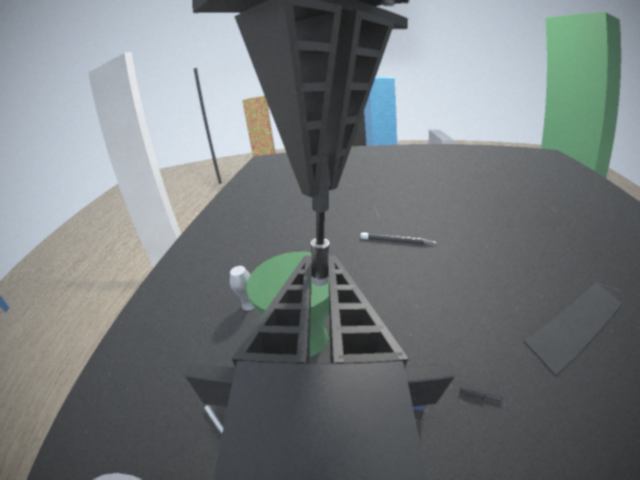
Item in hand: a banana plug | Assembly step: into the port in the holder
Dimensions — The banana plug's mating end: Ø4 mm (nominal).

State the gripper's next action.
It's lined up and straight, so guide it straight in.
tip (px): (320, 242)
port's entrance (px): (319, 242)
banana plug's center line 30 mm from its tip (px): (320, 183)
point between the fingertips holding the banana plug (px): (319, 191)
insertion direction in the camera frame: [0.00, 0.84, 0.54]
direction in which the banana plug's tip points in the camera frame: [0.00, 0.84, 0.54]
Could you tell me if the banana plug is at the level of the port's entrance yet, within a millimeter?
yes
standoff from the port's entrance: 0.2 mm
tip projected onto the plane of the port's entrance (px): (320, 242)
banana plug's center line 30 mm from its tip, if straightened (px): (320, 183)
